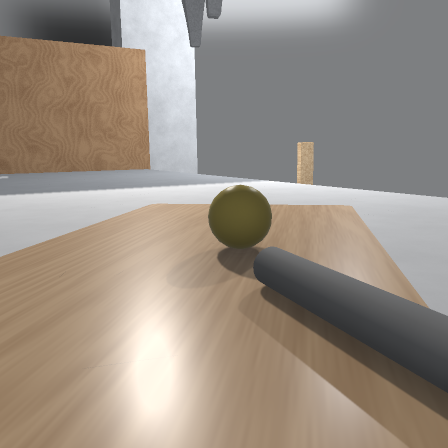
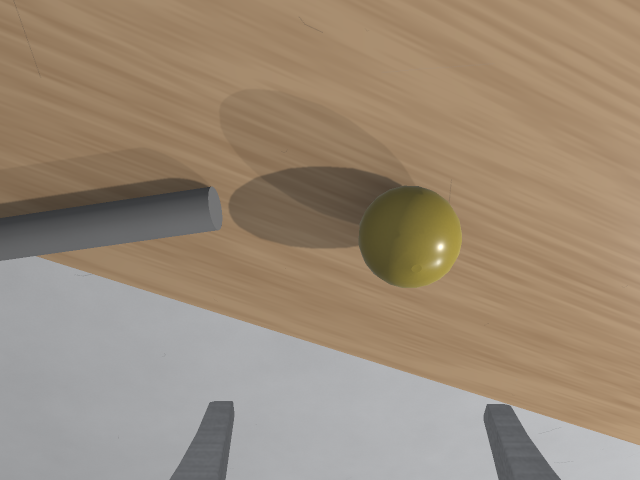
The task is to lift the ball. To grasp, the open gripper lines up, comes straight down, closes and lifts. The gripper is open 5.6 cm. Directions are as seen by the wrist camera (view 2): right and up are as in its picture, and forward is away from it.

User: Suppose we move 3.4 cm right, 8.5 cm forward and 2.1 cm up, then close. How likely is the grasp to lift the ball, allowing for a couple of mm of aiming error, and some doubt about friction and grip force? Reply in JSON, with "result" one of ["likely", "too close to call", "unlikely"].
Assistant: {"result": "unlikely"}
